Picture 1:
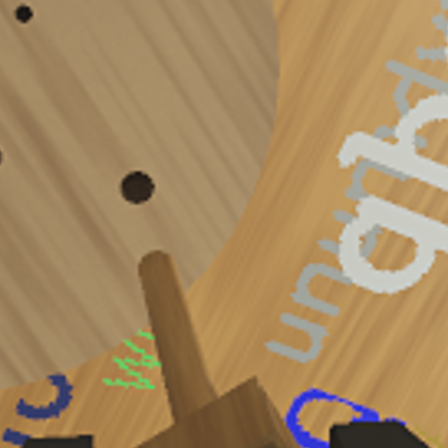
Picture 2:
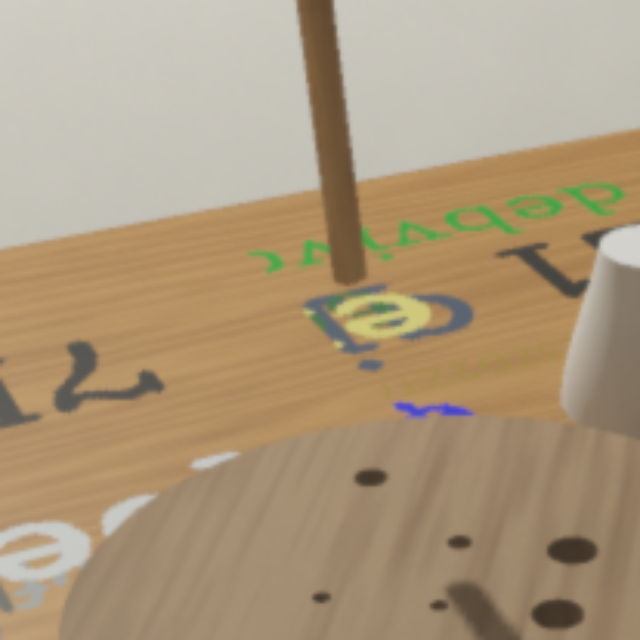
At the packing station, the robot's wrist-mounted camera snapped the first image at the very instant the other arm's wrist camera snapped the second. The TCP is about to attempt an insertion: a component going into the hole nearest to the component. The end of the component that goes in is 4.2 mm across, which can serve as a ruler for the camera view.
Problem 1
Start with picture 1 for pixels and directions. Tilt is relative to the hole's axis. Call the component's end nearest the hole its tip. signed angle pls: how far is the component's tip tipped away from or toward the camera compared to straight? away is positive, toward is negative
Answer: +6°

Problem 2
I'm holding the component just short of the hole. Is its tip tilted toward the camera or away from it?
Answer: Away from the camera.

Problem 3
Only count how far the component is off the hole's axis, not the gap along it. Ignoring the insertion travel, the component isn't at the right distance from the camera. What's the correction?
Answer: Move it farther from the camera.

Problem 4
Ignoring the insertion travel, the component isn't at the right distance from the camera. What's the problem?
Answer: It's too close to the camera.
